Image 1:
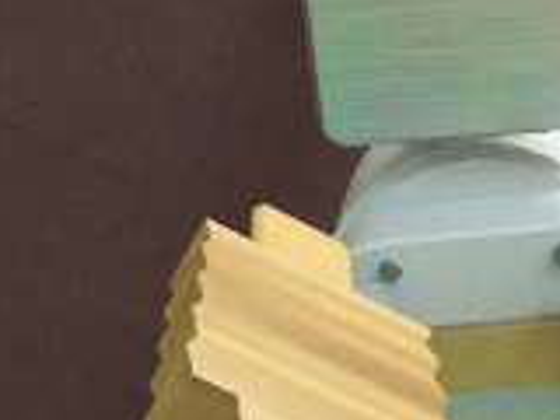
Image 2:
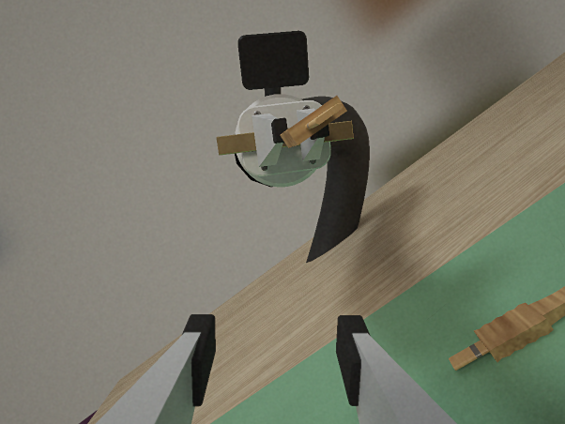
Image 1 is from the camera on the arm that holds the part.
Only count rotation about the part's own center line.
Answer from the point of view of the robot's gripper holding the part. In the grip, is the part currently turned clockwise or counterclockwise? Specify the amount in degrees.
clockwise, 27°
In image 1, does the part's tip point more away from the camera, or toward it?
away
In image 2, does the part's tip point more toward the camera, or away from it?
toward
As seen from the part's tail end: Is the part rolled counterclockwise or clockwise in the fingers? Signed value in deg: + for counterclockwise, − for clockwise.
-27
